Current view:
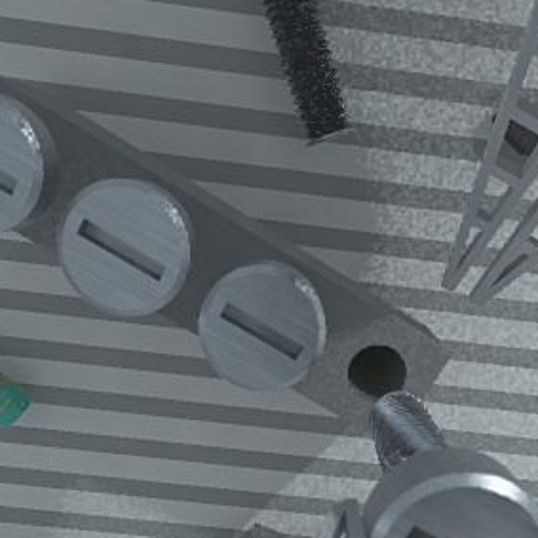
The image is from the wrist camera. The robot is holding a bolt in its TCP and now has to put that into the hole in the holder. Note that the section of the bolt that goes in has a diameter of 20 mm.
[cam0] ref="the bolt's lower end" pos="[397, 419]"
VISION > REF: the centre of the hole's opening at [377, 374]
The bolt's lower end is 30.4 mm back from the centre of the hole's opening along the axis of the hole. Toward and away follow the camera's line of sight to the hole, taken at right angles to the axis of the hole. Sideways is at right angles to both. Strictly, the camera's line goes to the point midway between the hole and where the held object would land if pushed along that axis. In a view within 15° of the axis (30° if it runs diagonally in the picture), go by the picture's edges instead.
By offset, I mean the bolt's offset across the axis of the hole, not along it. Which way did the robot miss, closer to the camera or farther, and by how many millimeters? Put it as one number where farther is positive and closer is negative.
+9 mm
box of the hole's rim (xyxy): [347, 344, 406, 402]
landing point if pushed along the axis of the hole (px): [387, 395]
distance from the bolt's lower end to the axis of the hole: 9 mm
